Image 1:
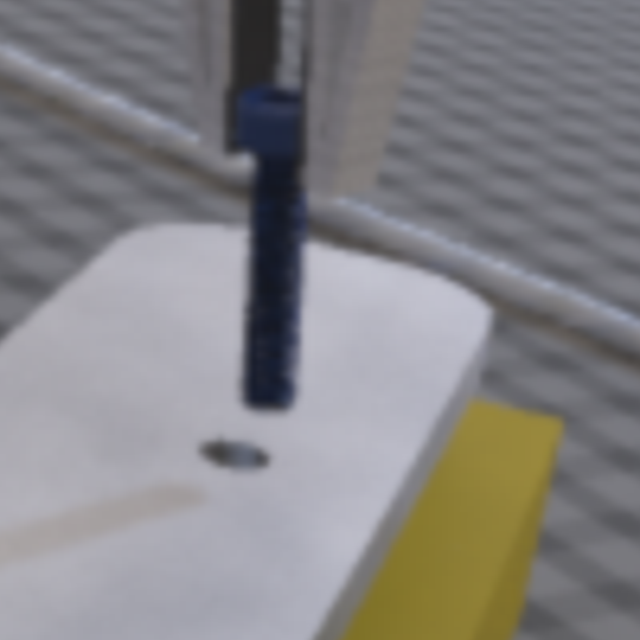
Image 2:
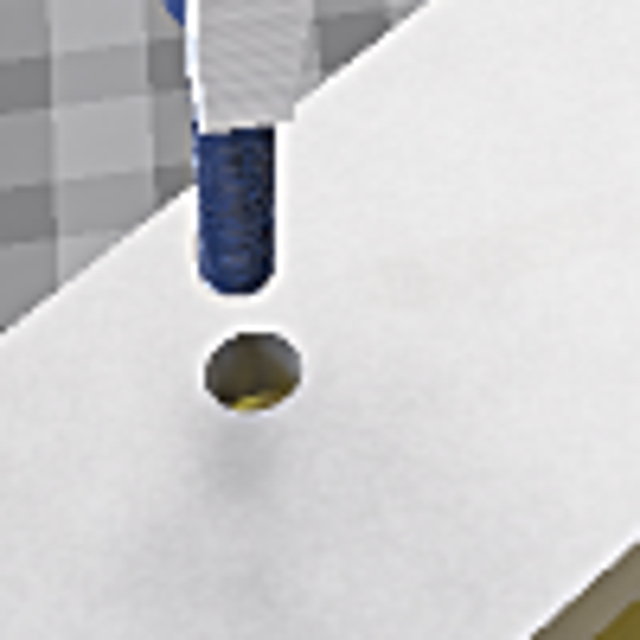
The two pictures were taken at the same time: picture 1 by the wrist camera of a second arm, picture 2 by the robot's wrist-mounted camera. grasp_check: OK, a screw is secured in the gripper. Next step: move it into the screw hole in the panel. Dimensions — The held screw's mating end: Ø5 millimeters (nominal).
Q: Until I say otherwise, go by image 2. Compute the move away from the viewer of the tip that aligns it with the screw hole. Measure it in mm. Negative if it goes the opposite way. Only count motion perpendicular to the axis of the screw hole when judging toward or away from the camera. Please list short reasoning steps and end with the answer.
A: Image 2: tip at (235, 269), screw hole at (253, 371)
Image 1: tip at (268, 402), screw hole at (234, 454)
Let g be the gap along the axis, d the offset away from image 2's camera, and s the offset to the right in image 2
s ≈ 0.2 mm
In image 2 it looks 6.4 mm out along the axis: 0.62 g + 0.79 d = 6.4
In image 1 it looks 4.9 mm out along the axis: 0.92 g - 0.27 d - 0.27 s = 4.9
Solving: g = 6.3 mm, d = 3.1 mm
Answer: -3.1
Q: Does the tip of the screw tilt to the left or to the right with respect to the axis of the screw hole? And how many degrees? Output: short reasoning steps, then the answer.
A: Tip at (235, 269)
10 mm back along its center line: (234, 160)
If it were straight, that would be at (214, 160)
The difference has a component of 19.8 px to the right
At about 17.0 px/mm, that's 19.8 / 17.0 = 1.2 mm
Its top leans asin(1.2 / 10) = 7° that way, so its tip points to the left
Answer: Left, 7°
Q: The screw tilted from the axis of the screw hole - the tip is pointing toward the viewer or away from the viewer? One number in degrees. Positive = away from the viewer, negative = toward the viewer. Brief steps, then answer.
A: If it were straight, the screw would be seen about 41° from end-on
It's seen about 39° from end-on
Its top leans 41 - 39 = 2° toward the viewer, so its tip points away from the viewer
Answer: 2
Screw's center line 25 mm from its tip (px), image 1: (282, 126)
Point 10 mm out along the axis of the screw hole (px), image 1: (251, 349)
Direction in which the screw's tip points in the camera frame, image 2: [0.00, 0.51, 0.86]
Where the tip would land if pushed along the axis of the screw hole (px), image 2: (248, 332)
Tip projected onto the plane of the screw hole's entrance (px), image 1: (256, 469)
